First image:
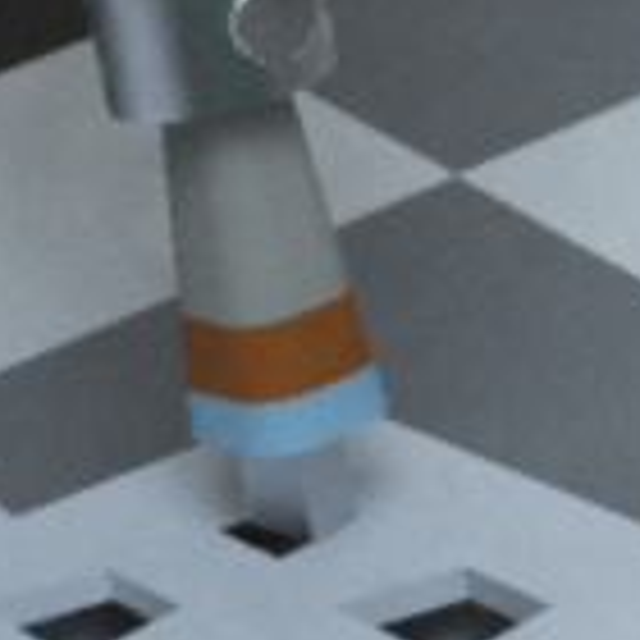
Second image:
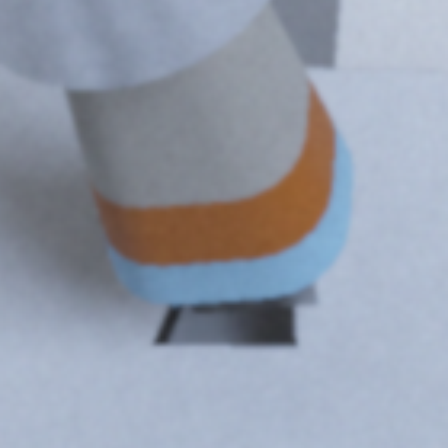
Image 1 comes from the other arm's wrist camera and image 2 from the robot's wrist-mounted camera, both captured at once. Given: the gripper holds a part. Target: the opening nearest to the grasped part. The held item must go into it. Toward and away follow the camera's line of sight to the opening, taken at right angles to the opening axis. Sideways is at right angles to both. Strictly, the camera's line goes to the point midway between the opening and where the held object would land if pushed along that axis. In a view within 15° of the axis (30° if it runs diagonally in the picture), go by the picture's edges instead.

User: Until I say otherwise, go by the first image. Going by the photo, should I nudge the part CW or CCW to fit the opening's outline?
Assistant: Nudge it 4° CW.

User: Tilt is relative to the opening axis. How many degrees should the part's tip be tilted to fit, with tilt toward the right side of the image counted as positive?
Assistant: -2°

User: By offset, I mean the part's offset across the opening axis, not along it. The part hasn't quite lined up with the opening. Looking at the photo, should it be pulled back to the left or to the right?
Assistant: It should be pulled back to the left.

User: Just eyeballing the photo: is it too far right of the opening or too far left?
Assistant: It's too far right.

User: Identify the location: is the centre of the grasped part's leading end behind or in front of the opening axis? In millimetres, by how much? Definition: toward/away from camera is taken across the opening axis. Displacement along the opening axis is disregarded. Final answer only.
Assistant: 0.5 mm in front

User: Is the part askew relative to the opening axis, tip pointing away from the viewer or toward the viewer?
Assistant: Toward

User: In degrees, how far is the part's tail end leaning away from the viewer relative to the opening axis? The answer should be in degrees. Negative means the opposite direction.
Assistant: 3
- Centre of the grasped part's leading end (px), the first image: x=310, y=524
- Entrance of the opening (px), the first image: x=280, y=531
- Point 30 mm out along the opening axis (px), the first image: x=207, y=95
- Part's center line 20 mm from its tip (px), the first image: x=252, y=235
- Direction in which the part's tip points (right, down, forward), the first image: [0.24, 0.88, 0.40]
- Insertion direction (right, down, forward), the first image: [0.21, 0.86, 0.45]
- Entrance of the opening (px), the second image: x=233, y=301
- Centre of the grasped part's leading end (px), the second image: x=261, y=274
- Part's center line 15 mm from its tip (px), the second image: x=202, y=130
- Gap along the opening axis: 0.3 mm
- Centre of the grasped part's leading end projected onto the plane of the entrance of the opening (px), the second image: x=262, y=276
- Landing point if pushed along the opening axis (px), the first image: x=310, y=528

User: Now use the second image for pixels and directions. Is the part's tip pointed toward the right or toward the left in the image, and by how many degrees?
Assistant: Toward the right, 3°

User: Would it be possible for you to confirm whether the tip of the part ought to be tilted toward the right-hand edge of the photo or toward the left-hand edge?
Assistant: It ought to be tilted toward the left-hand edge.
